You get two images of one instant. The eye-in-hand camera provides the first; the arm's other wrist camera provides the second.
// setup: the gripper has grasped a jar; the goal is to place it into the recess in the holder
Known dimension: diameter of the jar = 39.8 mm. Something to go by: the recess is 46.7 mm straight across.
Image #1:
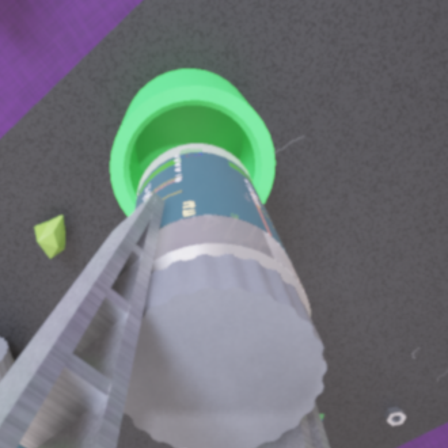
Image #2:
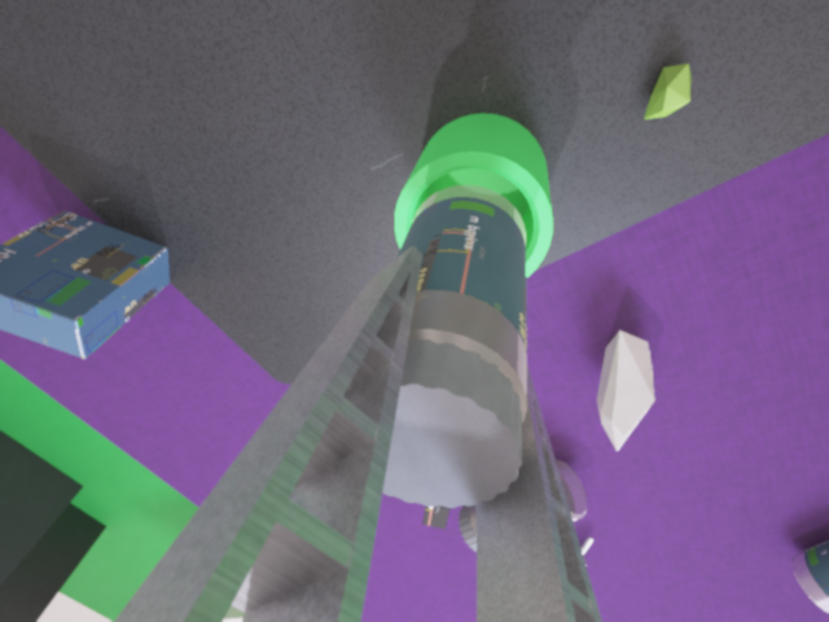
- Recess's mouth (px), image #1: (192, 171)
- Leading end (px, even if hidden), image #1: (195, 200)
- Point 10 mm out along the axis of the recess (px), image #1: (193, 180)
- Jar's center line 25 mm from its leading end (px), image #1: (199, 229)
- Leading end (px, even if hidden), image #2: (467, 237)
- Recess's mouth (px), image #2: (471, 230)
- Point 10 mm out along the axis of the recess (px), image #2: (468, 243)
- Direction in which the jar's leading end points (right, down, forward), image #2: [0.19, -0.59, 0.78]
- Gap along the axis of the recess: 16 mm
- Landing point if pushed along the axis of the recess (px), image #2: (471, 217)
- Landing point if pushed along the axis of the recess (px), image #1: (193, 185)

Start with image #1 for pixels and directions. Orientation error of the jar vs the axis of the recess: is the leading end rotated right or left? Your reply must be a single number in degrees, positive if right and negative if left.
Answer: 0

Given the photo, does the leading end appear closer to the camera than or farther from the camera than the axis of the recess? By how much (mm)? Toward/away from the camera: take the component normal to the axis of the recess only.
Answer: 5 mm farther

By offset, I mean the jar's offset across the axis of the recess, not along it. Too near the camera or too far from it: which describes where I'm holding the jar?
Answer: Too far from it.

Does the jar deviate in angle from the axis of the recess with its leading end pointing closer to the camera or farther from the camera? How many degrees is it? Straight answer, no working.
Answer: 0°
